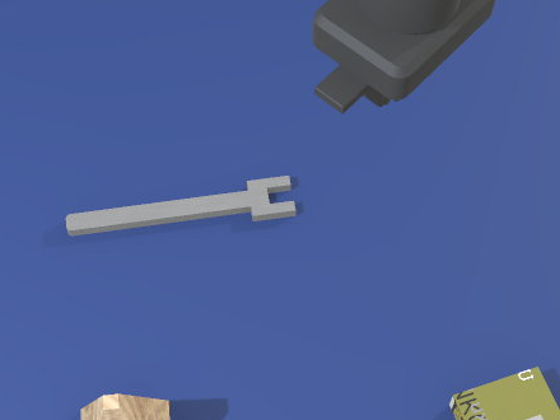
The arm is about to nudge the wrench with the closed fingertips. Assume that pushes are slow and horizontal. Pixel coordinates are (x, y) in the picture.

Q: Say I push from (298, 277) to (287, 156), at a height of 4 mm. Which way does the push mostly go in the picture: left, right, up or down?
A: up

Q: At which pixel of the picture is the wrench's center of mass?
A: (191, 209)

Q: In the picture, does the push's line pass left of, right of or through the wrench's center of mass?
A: Right of it

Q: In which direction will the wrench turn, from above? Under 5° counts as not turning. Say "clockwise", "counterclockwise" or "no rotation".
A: counterclockwise
